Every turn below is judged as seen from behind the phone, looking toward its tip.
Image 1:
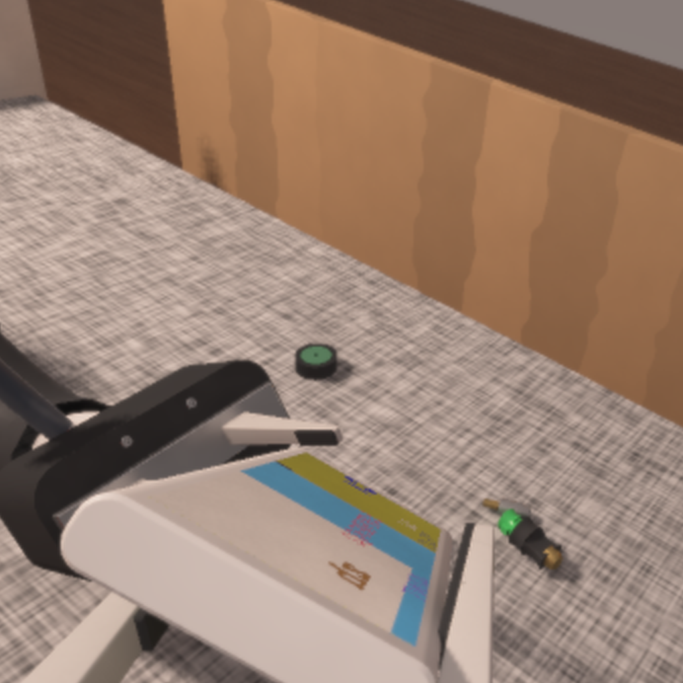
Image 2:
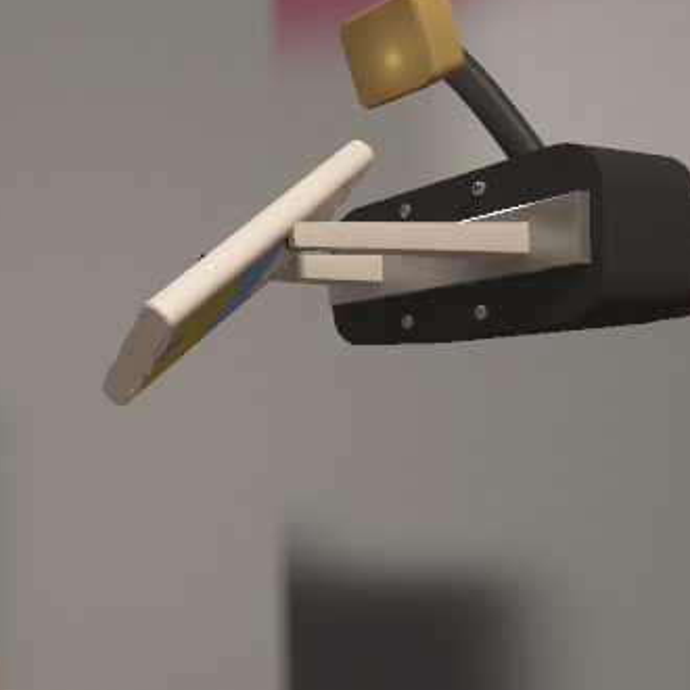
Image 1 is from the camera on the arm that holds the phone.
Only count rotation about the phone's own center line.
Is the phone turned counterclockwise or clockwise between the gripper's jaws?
Clockwise
